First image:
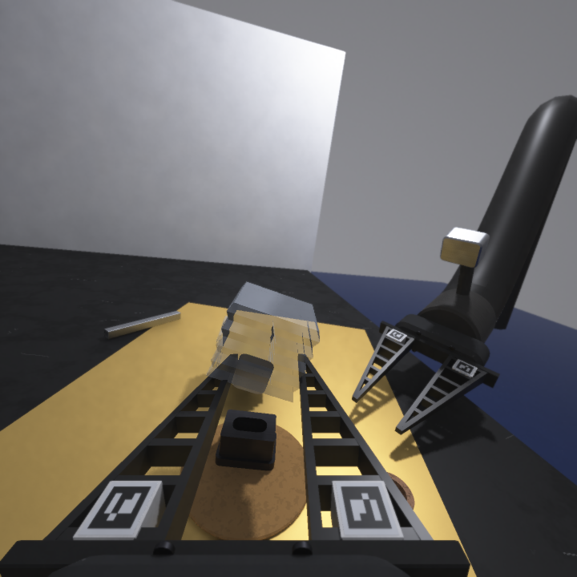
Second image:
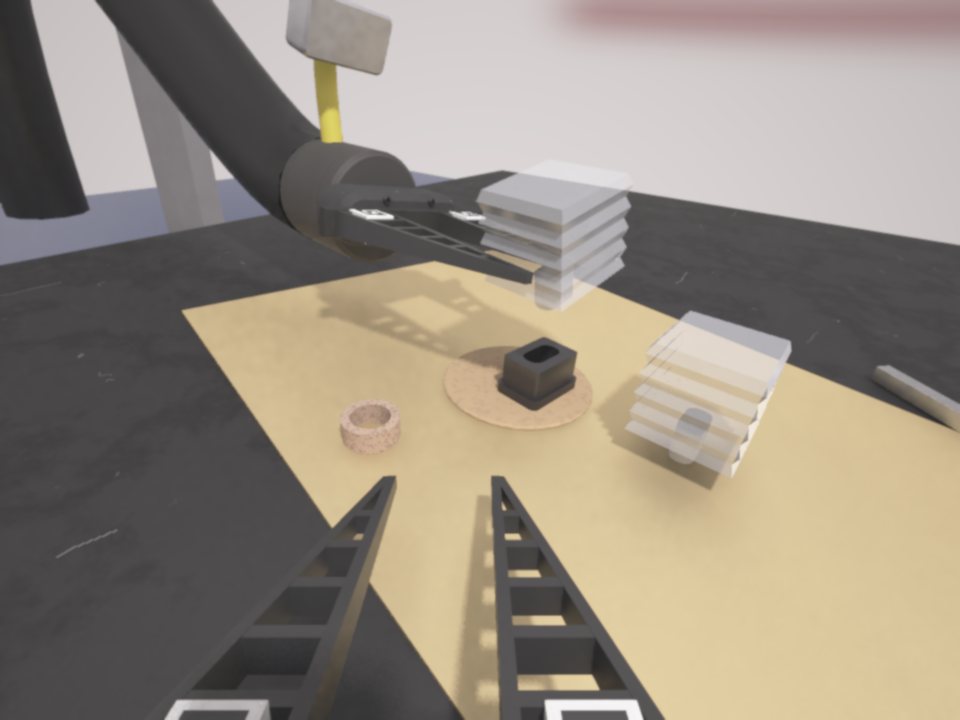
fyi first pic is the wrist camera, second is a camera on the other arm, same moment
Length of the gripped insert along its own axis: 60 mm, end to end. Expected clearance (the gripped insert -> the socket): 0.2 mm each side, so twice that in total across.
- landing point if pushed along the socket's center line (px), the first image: [244, 423]
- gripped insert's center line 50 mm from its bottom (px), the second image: [554, 204]
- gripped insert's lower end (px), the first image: [248, 385]
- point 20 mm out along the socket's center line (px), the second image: [546, 320]
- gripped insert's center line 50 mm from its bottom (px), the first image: [273, 318]
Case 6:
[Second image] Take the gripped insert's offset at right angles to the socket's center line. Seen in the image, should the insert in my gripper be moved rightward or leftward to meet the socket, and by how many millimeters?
Leftward, 2.2 mm
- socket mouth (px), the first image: [249, 424]
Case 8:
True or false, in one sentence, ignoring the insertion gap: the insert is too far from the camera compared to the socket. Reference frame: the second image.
True, it is too far from the camera.
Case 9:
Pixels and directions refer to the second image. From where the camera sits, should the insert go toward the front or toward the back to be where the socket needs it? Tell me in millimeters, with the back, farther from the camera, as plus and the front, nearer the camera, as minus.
-3.4 mm
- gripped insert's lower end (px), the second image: [553, 299]
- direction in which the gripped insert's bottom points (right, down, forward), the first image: [-0.34, 0.90, 0.25]
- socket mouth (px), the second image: [541, 353]
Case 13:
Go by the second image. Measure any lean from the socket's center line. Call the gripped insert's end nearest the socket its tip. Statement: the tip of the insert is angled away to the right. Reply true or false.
true
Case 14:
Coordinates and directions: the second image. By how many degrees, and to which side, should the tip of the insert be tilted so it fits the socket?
7° to the left
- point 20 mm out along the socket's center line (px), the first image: [252, 399]
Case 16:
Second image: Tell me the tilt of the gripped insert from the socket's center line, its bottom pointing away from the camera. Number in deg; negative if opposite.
+10
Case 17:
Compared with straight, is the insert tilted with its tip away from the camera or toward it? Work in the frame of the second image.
It's tilted with its tip away from the camera.
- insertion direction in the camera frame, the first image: [-0.13, 0.96, 0.26]
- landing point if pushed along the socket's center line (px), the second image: [546, 351]
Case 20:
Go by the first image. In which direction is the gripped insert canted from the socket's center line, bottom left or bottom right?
left
